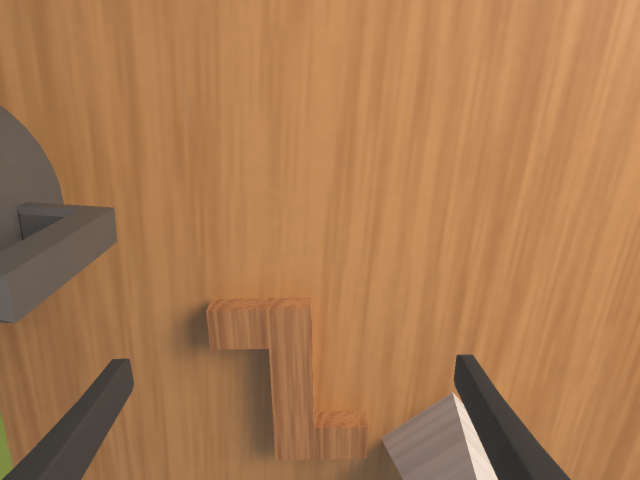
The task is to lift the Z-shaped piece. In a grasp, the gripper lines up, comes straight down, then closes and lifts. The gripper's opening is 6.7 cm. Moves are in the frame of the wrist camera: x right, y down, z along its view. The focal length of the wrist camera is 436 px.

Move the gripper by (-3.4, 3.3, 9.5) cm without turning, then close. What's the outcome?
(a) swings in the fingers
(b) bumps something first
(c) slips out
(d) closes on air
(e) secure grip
b

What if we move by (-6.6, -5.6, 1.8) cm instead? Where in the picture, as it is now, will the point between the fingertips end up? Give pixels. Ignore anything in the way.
(35, 123)

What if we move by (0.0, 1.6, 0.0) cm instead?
(294, 445)

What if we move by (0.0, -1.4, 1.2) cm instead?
(297, 296)

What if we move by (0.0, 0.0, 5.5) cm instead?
(304, 320)

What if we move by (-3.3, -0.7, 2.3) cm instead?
(172, 315)

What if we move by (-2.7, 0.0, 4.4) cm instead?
(216, 325)

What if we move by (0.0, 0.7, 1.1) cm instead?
(297, 386)

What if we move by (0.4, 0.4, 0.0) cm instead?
(313, 387)
